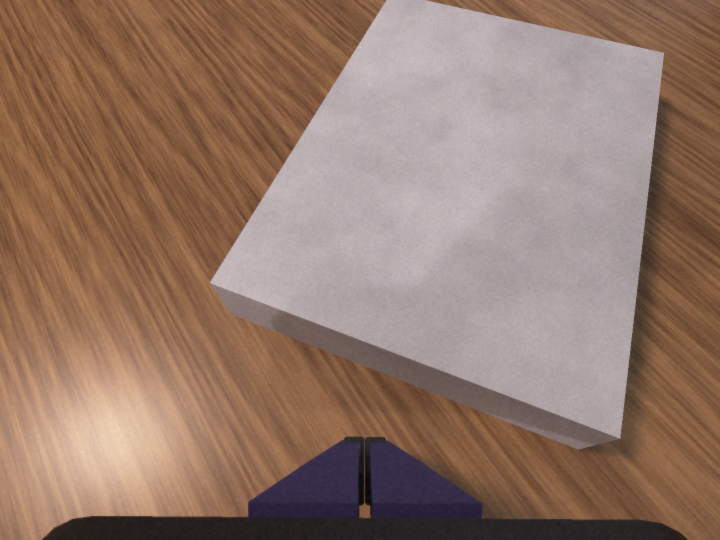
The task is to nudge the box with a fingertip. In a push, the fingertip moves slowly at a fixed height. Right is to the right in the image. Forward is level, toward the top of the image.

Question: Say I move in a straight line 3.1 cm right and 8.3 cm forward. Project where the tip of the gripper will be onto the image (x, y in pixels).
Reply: (435, 245)

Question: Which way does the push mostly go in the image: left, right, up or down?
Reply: up

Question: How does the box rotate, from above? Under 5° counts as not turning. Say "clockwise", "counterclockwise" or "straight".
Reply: straight

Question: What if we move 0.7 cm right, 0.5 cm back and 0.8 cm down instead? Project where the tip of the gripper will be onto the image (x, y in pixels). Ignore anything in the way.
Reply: (384, 467)

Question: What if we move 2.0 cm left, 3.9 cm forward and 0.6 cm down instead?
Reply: (314, 348)

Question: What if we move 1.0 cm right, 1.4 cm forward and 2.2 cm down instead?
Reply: (389, 418)
